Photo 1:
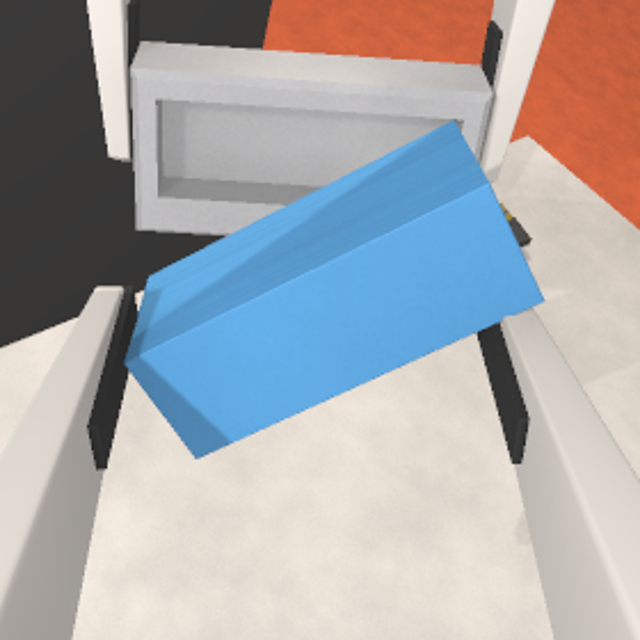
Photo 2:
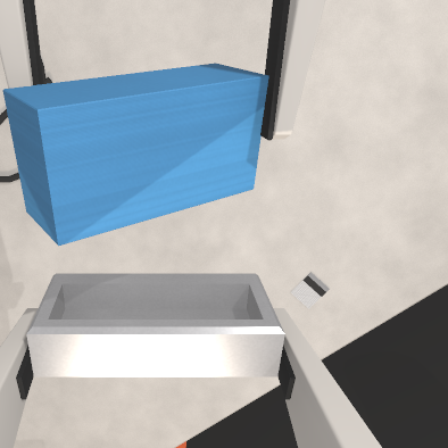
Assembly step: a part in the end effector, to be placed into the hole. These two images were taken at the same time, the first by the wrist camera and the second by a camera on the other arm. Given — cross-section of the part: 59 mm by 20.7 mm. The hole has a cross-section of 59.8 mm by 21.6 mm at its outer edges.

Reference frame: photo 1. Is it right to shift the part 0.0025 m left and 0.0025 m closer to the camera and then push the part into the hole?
No. Swing the part's rear end 8° farther from the camera, pivoting on its leading end. Turn it 33° clockwise, as seen from its rear end. Then make that move, and slide it straight in.

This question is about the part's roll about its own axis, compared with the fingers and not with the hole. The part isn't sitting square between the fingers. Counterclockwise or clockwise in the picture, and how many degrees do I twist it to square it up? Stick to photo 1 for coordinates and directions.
Clockwise, 27°

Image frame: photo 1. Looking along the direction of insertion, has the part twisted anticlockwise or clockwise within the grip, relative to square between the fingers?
anticlockwise

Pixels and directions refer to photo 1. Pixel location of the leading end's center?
(323, 249)

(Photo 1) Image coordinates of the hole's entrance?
(306, 159)

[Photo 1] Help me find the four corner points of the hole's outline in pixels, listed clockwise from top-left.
(155, 98), (464, 119), (445, 215), (157, 197)

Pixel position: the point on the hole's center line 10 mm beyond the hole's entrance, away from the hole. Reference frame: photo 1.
(307, 183)

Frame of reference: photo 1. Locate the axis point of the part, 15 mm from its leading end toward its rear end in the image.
(327, 288)

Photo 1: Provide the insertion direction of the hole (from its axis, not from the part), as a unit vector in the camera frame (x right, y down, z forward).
[0.00, -0.58, 0.81]

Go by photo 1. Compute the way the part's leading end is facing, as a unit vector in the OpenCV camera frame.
[-0.01, -0.47, 0.88]

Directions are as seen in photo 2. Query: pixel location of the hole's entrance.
(155, 300)

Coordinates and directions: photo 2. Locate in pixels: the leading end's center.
(145, 200)

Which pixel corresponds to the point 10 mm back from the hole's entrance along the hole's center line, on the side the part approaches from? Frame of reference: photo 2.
(155, 270)

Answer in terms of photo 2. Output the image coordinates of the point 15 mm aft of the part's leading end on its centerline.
(144, 144)

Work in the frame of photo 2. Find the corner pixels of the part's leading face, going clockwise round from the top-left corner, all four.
(26, 212), (208, 167), (253, 189), (58, 246)

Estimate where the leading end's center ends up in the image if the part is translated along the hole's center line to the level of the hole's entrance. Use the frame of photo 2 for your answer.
(146, 296)

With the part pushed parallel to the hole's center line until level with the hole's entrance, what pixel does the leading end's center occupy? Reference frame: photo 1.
(319, 170)

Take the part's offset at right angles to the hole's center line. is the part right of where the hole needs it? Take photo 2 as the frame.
no

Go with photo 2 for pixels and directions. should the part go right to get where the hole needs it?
yes
